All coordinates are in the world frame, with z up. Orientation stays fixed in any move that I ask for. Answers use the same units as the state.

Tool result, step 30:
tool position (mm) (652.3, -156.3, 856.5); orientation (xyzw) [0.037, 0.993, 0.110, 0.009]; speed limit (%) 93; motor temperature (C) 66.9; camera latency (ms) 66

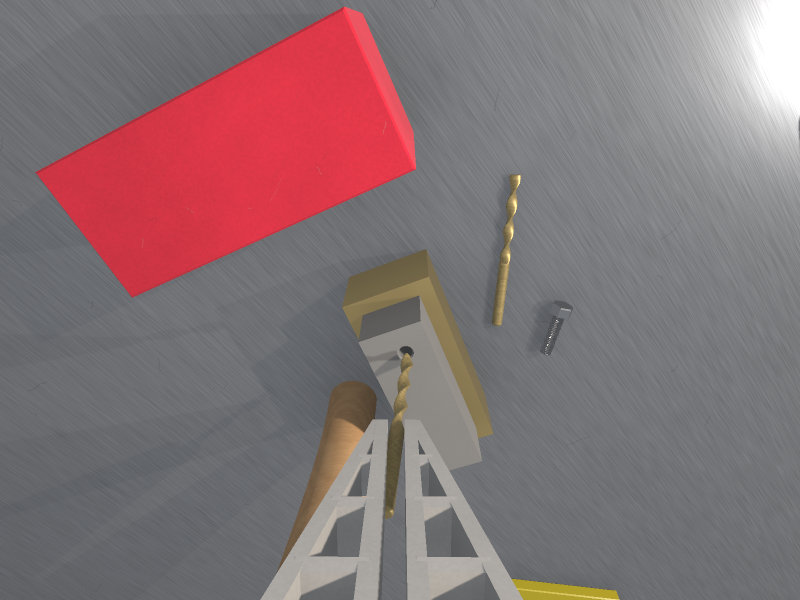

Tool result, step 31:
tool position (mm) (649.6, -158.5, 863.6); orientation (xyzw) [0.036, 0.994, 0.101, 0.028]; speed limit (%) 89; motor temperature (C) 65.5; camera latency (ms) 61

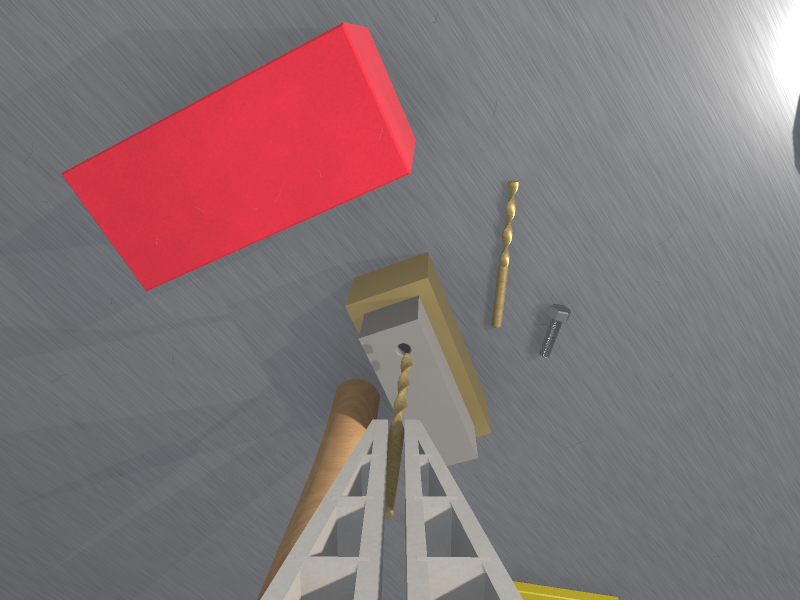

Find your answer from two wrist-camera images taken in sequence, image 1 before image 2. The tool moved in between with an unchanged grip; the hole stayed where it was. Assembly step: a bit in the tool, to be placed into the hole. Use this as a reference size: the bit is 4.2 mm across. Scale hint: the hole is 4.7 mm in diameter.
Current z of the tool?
863.6

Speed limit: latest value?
89%

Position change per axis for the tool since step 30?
(-2.7, -2.2, 7.1)
